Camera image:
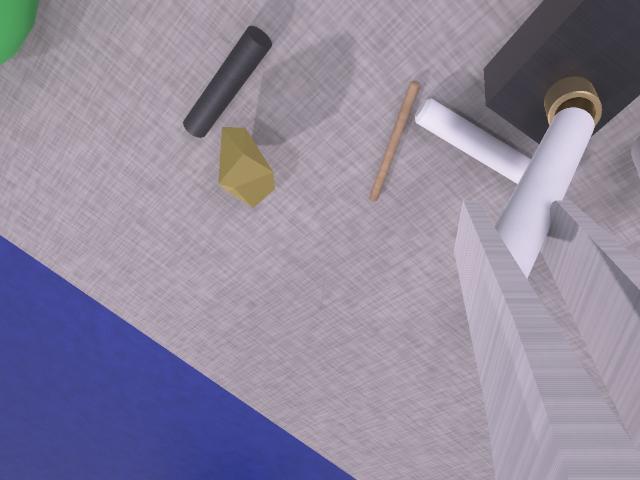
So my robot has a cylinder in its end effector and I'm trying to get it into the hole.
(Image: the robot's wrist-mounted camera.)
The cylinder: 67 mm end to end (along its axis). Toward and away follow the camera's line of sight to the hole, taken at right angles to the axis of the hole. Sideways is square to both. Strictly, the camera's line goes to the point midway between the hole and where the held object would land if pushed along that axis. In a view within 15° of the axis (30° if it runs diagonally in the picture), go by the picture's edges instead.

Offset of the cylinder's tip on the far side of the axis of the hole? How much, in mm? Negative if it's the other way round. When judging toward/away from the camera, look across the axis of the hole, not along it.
-3
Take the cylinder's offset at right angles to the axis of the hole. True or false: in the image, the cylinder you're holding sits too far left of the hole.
True
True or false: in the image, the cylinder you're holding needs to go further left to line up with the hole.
False
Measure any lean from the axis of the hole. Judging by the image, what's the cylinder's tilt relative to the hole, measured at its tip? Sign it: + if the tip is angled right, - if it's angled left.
20.4°
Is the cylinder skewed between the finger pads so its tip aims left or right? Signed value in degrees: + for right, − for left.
+31.9
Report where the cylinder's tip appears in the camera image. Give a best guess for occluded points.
(574, 122)
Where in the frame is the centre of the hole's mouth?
(574, 115)
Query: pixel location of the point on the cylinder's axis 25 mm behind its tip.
(551, 169)
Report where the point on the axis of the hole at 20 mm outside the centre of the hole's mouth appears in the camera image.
(585, 146)
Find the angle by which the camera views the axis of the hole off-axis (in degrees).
27.7
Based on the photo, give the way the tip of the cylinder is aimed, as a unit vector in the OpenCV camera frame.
[0.53, -0.63, 0.57]
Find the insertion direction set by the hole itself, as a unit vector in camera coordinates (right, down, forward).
[0.22, -0.62, 0.75]
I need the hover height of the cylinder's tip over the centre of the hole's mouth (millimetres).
10
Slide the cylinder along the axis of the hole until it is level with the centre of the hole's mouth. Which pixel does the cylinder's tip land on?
(569, 107)
